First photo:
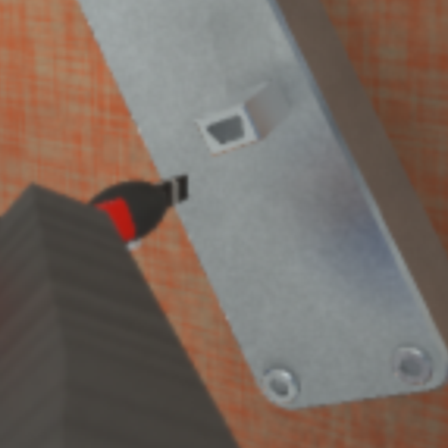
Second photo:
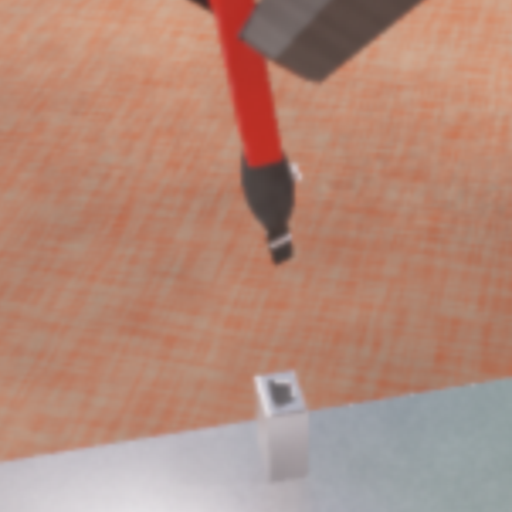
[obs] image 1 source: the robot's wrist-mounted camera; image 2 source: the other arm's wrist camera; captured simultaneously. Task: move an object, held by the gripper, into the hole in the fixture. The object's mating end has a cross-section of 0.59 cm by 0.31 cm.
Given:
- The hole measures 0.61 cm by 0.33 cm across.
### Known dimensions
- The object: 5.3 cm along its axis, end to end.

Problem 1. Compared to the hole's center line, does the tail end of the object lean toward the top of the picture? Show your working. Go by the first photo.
Tip at (172, 190)
10 mm back along its center line: (131, 209)
If it were straight, that would be at (137, 220)
The difference has a component of 9.1 px toward the top of the picture
At about 7.79 px/mm, that's 9.1 / 7.79 = 1.2 mm
Its tail end leans asin(1.2 / 10) = 7° that way, so its tip points toward the bottom of the picture
Final answer: yes
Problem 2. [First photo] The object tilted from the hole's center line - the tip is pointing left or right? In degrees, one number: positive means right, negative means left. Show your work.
Tip at (172, 190)
10 mm back along its center line: (131, 209)
If it were straight, that would be at (137, 220)
The difference has a component of 6.3 px left
At about 7.91 px/mm, that's 6.3 / 7.91 = 0.8 mm
Its tail end leans asin(0.8 / 10) = 5° that way, so its tip points right
Final answer: +5
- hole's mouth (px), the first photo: (226, 131)
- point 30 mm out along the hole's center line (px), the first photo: (137, 205)
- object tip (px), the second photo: (280, 250)
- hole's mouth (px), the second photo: (281, 392)
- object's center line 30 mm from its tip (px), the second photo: (244, 59)
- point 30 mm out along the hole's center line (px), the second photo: (279, 228)
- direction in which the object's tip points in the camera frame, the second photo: [0.17, 0.73, 0.66]
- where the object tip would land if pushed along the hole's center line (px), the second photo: (282, 381)
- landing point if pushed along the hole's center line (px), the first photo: (241, 131)
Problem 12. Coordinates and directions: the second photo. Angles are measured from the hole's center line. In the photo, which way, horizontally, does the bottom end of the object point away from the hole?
Right
